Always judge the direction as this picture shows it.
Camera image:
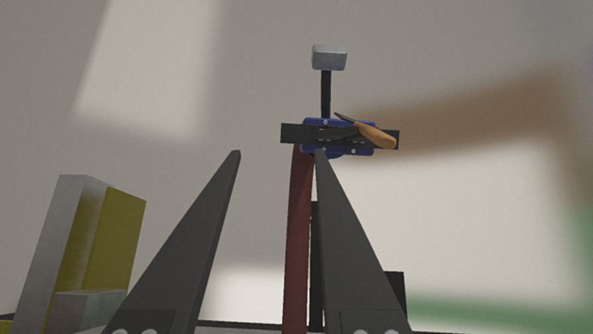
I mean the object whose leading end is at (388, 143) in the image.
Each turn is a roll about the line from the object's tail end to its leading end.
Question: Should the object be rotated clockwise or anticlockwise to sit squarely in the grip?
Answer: anticlockwise
